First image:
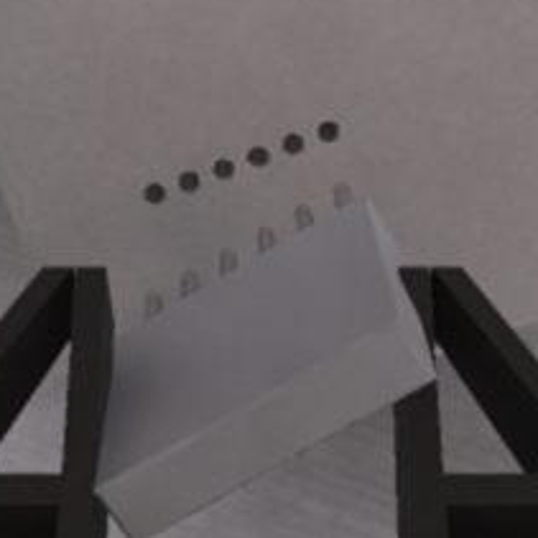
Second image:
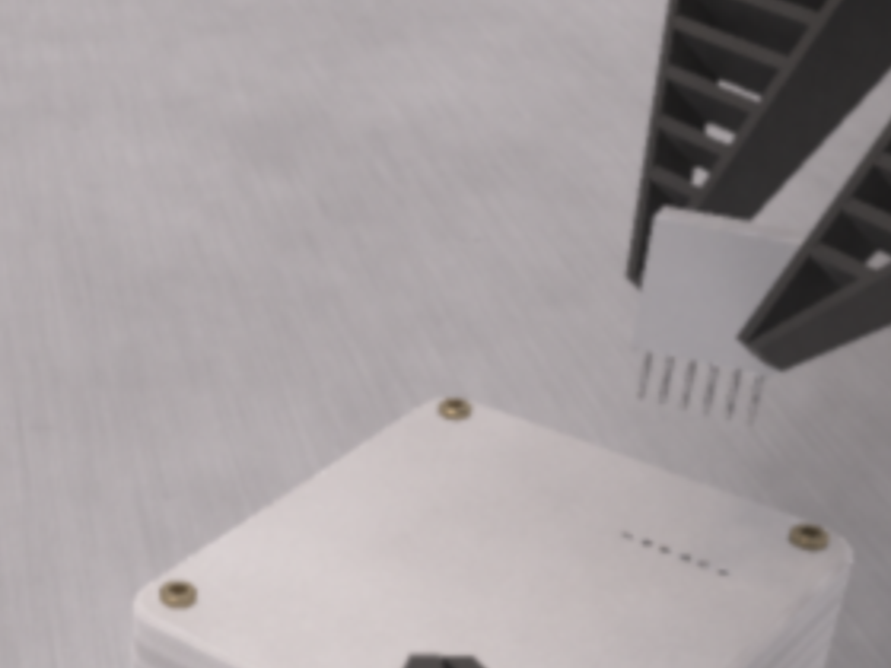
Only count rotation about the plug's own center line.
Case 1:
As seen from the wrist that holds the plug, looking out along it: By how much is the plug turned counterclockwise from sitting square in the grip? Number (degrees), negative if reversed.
31

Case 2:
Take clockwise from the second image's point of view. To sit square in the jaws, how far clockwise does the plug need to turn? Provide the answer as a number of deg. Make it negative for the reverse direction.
31

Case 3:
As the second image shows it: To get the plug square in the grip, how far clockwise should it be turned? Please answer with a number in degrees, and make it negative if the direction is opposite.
31
